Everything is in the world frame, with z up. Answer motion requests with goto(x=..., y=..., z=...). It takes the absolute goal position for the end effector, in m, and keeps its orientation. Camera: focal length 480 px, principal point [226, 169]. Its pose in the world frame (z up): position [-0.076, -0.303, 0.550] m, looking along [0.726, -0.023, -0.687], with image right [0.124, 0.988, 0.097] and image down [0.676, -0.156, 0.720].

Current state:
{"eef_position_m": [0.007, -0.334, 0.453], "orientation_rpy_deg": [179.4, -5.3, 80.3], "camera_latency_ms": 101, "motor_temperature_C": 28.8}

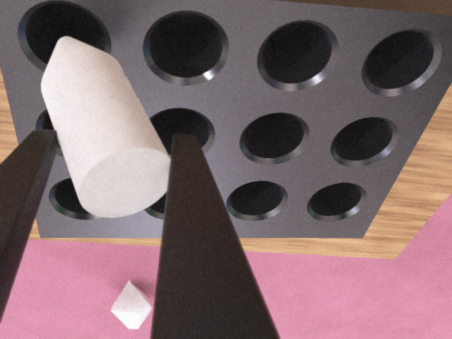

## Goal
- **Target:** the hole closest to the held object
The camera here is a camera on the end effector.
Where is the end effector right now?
[0.007, -0.334, 0.453]
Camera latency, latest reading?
101 ms
